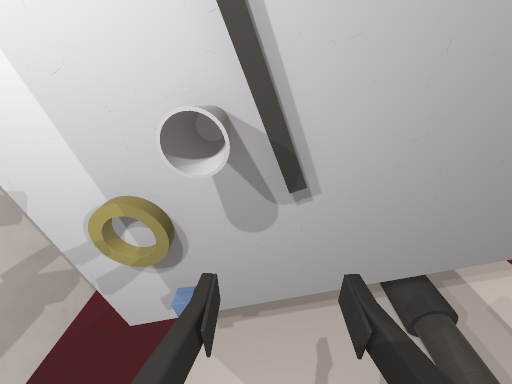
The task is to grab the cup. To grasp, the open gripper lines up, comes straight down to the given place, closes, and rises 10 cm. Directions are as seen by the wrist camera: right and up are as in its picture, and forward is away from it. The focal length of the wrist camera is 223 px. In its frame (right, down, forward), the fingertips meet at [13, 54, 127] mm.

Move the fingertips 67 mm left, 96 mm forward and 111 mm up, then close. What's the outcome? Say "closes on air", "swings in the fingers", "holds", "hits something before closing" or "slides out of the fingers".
holds

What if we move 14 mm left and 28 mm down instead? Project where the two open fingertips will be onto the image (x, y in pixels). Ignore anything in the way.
[194, 334] and [315, 336]

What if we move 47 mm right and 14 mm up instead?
[300, 263] and [423, 263]
